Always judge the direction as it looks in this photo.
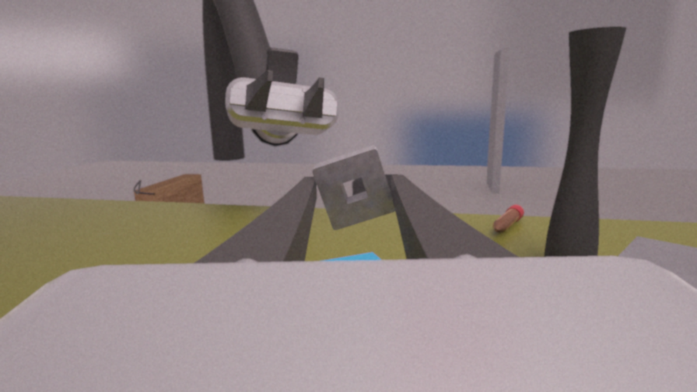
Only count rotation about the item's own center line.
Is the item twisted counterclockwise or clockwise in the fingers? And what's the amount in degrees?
Counterclockwise, 17°
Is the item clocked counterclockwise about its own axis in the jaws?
Yes
